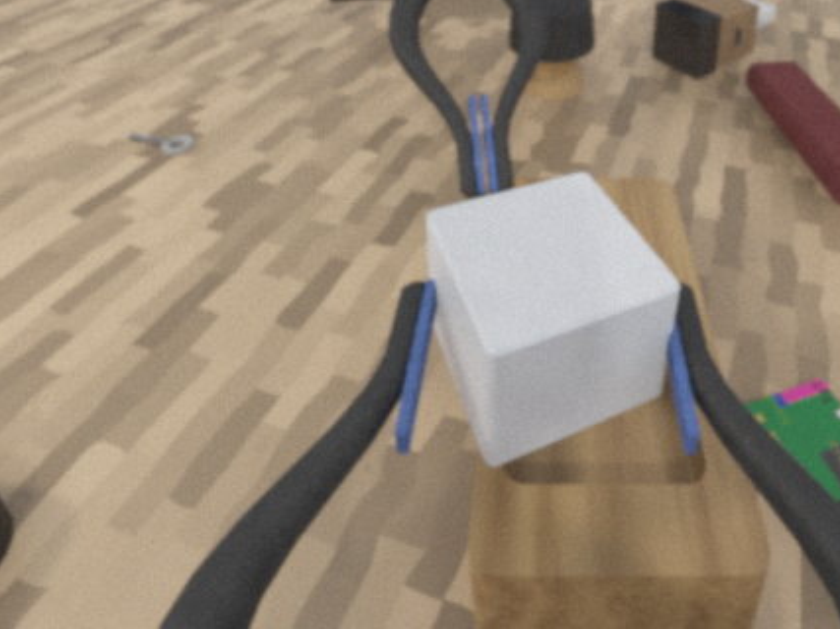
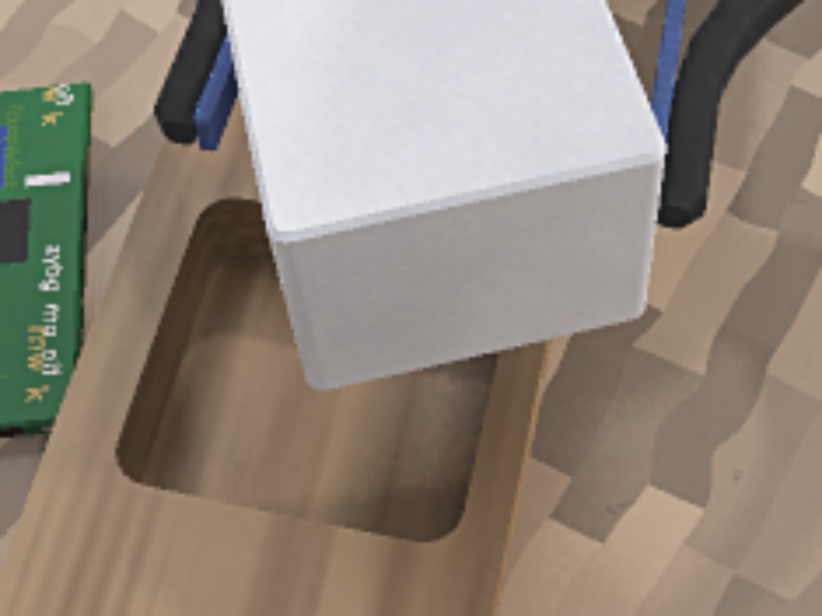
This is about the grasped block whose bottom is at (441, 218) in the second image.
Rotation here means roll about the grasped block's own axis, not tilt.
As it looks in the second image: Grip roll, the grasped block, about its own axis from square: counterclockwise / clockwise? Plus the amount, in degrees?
25° counterclockwise

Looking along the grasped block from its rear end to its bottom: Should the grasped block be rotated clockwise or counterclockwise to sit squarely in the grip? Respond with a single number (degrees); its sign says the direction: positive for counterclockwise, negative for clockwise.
-25

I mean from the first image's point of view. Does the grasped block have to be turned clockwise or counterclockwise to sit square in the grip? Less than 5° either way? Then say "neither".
Clockwise
